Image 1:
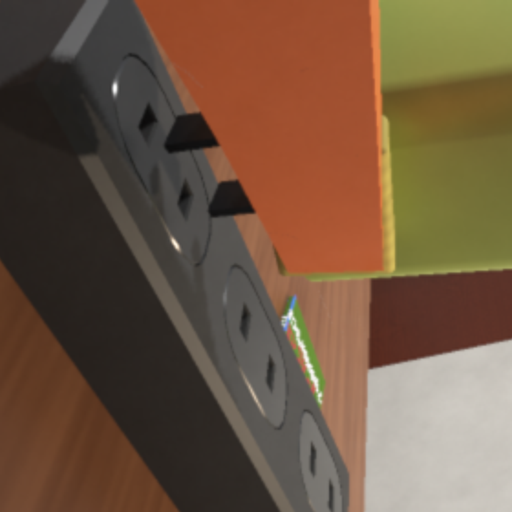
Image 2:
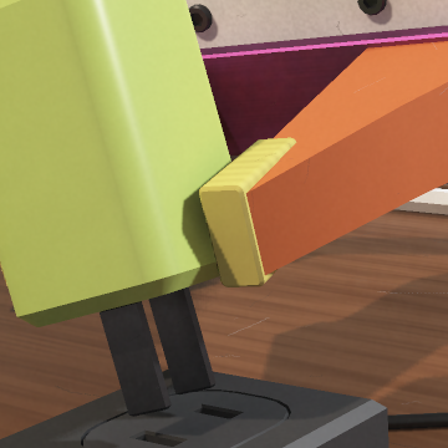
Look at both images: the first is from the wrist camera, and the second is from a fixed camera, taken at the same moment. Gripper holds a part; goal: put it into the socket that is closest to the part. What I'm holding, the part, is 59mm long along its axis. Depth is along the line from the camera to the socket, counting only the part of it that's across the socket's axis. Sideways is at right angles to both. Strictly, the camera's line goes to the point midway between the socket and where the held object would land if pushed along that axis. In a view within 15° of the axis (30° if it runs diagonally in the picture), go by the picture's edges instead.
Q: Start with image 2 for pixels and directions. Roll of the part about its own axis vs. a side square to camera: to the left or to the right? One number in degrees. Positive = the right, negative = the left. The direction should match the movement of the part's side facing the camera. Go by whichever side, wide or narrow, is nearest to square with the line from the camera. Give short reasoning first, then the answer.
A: Across its tip, its midline runs from (156,405) to (192,397)
Square to the camera, that would run from (152,407) to (195,395)
So it's rolled about 34° to the left
Answer: -34
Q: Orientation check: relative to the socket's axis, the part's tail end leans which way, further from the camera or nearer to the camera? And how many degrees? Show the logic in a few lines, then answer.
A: If it were straight, the part would be seen about 71° from end-on
It's seen about 84° from end-on
Its tail end leans 84 - 71 = 13° further from the camera, so its tip points nearer to the camera
Answer: further, 13°
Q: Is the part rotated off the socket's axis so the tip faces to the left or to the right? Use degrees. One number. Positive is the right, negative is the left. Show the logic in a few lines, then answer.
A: Tip at (174,401)
50 mm back along its center line: (76,61)
If it were straight, that would be at (146,48)
The difference has a component of 72.6 px to the left
At about 7.36 px/mm, that's 72.6 / 7.36 = 9.9 mm
Its tail end leans asin(9.9 / 50) = 11° that way, so its tip points to the right
Answer: 11
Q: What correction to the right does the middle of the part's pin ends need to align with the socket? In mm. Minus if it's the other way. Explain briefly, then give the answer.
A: Tip at (174,401), socket at (187,424)
Gap along the axis ≈ 3.7 mm
Pushed straight in, it lands at (176,425)
Its miss has a component of 11.5 px to the left
Scale that way ≈ 6.99 px/mm
Offset = 11.5 / 6.99 = 1.6 mm
Answer: 1.6
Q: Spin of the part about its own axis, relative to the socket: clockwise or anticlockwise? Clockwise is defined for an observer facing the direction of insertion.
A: anticlockwise
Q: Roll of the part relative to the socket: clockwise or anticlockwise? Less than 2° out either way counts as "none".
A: anticlockwise
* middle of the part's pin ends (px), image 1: (193,168)
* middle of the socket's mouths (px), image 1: (167,163)
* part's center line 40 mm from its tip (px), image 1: (445,136)
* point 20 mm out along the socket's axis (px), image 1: (293,131)
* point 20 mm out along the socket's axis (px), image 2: (177,290)
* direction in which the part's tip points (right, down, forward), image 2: [0.27, 0.96, 0.07]
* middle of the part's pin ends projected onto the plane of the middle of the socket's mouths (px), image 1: (170,174)
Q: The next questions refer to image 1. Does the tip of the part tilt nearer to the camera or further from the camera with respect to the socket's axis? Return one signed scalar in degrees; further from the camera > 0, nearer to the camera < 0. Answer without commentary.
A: 16
